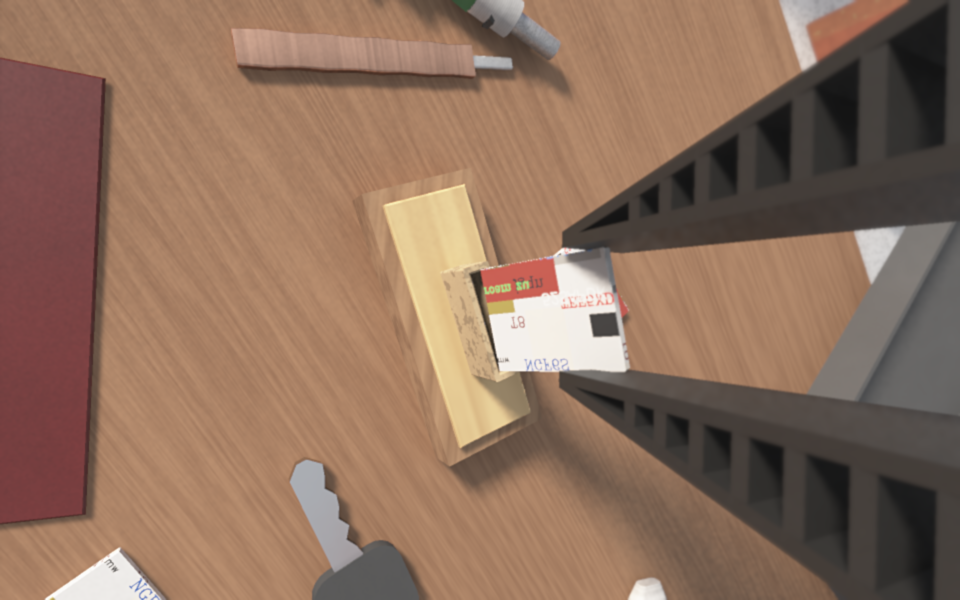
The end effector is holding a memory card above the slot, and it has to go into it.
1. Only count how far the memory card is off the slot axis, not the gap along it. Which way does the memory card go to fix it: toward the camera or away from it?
Away from the camera, 2.9 mm.

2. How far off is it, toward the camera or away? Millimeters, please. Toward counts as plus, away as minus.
+2.9 mm

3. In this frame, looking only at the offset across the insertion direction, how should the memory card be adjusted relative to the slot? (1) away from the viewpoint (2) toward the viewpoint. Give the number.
1

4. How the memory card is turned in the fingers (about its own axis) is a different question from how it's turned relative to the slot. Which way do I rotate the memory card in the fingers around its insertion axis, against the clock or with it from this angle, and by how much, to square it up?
With the clock, 12°

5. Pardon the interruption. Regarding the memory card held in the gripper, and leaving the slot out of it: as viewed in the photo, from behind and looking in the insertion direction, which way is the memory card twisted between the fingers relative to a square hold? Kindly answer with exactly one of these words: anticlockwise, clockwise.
anticlockwise

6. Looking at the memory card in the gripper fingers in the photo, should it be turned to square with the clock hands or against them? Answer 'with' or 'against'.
with

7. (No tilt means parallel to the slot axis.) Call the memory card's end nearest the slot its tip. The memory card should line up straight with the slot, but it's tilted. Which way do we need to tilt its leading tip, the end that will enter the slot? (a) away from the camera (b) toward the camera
a

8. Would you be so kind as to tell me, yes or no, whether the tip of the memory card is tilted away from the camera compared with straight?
No

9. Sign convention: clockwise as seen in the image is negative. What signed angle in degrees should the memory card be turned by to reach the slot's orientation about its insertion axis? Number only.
7

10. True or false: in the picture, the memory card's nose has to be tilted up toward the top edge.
True
